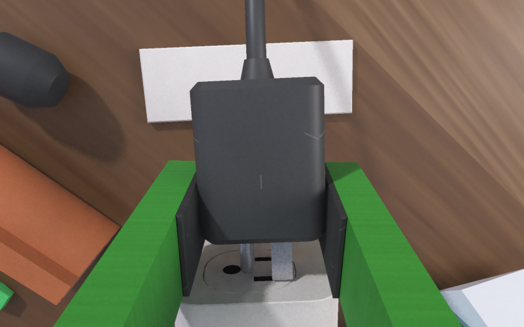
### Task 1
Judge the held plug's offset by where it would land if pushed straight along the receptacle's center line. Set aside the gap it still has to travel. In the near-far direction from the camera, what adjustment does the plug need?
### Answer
Move it farther from the camera.

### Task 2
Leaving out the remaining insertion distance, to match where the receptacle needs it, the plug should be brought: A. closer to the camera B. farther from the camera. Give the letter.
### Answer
B

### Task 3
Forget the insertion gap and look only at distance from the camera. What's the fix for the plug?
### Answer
Move it away from the camera.

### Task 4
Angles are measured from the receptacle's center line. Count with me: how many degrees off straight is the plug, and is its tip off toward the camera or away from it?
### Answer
2 degrees, toward the camera.

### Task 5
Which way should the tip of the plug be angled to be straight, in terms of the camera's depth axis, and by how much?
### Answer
Away from the camera, 2°

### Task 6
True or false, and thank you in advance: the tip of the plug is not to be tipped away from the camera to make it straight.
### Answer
False

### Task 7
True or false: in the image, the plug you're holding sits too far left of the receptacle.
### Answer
False
